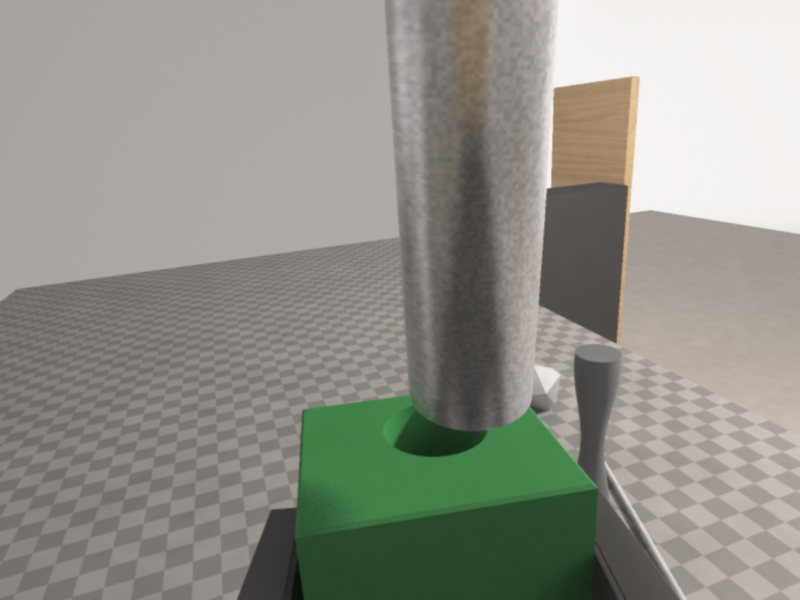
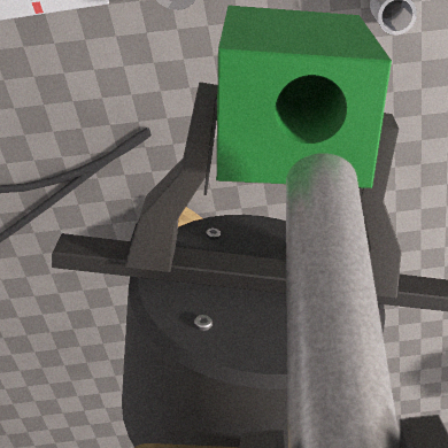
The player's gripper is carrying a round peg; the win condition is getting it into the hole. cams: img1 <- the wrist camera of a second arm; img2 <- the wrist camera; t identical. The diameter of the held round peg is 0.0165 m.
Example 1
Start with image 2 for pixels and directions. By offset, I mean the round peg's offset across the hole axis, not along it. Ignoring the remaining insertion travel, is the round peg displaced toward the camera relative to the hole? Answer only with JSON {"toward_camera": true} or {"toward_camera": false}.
{"toward_camera": false}
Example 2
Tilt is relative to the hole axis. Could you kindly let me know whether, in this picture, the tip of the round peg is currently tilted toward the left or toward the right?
The tip is tilted toward the right.
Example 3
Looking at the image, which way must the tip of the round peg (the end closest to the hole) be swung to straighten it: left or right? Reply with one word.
left
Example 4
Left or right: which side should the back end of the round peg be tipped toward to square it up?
Right
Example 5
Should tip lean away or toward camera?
away
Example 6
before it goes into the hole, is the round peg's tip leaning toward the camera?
yes
